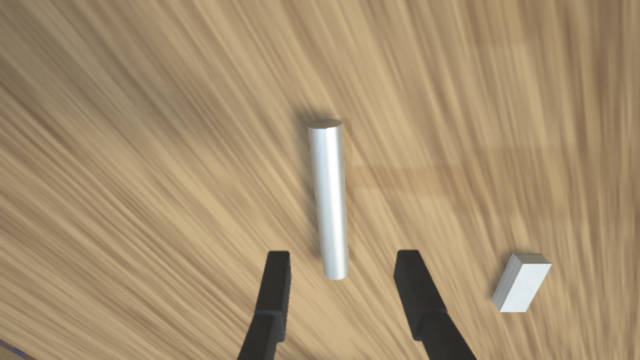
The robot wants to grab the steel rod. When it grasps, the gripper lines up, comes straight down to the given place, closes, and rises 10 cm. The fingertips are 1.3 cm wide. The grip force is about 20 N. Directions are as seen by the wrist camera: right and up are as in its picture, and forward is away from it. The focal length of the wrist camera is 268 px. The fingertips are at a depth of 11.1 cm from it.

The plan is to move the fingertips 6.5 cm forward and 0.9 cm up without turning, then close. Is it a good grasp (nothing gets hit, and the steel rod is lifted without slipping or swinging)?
No.

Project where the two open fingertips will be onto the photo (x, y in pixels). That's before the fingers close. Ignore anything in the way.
[301, 219] and [366, 219]

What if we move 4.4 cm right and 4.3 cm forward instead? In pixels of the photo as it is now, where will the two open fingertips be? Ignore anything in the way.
[376, 240] and [451, 240]

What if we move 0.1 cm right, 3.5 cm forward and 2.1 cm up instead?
[299, 206] and [378, 205]

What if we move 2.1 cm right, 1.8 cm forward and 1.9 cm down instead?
[338, 291] and [427, 290]

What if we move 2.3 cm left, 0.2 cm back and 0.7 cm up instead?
[233, 249] and [340, 248]
